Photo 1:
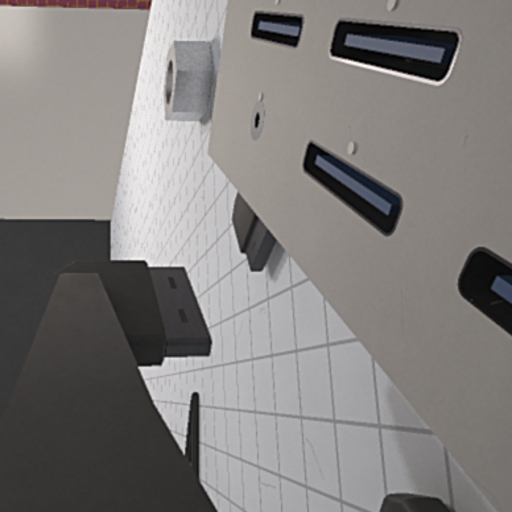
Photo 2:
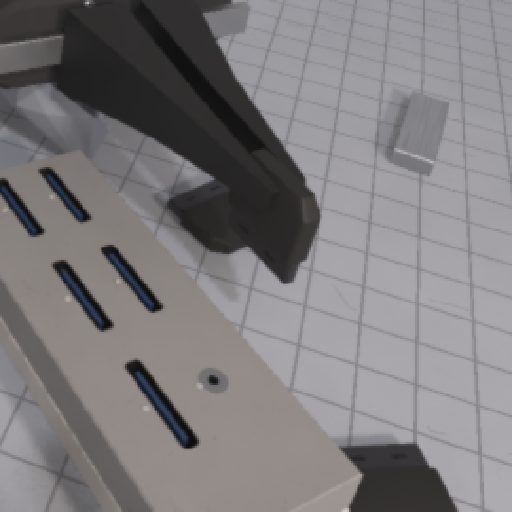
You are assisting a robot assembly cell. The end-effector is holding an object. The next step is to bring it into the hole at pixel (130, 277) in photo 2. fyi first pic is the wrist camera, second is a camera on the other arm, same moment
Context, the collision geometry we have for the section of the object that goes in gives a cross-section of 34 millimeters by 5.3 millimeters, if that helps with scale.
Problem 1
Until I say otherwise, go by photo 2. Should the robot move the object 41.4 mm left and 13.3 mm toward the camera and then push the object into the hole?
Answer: Yes. It's already straight, so go ahead.
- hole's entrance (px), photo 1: (343, 181)
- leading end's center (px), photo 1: (195, 307)
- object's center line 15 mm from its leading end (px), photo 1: (135, 308)
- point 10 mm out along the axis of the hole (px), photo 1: (286, 180)
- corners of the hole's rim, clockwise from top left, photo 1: (308, 140), (404, 200), (390, 237), (302, 168)
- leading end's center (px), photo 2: (259, 251)
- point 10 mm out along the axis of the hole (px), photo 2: (135, 257)
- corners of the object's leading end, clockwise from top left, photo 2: (225, 222), (236, 219), (295, 281), (283, 285)
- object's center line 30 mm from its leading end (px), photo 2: (279, 185)
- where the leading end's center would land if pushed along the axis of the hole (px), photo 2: (248, 285)
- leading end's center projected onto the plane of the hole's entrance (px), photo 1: (263, 306)
